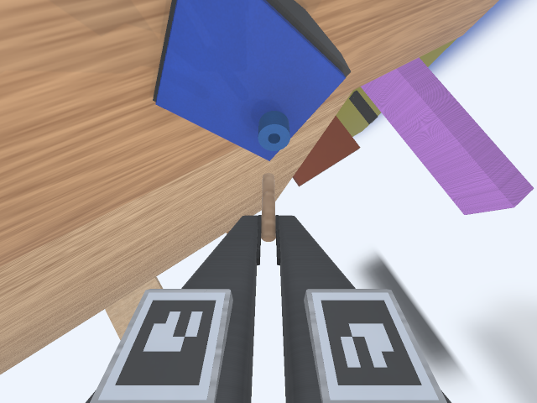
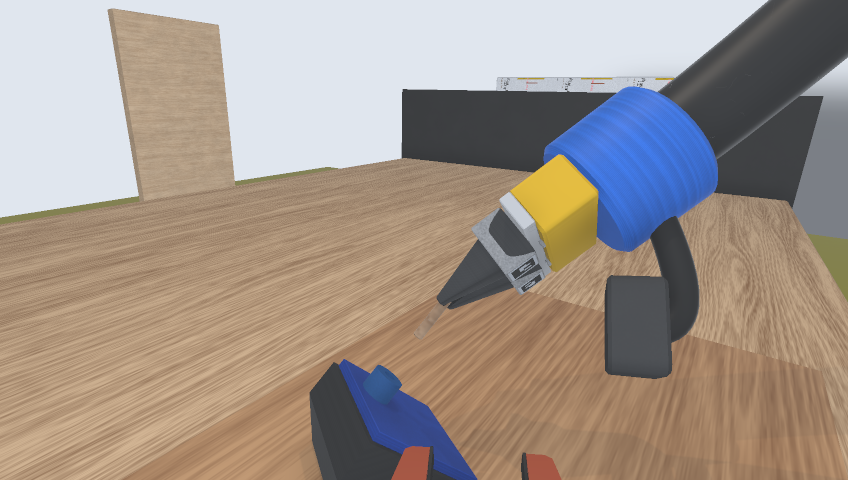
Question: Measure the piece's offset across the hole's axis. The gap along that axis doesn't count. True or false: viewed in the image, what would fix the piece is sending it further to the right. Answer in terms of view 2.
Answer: True
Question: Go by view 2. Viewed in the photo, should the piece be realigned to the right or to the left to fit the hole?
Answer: Right
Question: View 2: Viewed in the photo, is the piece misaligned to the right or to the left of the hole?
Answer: Left
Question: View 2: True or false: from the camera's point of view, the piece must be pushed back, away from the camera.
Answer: False
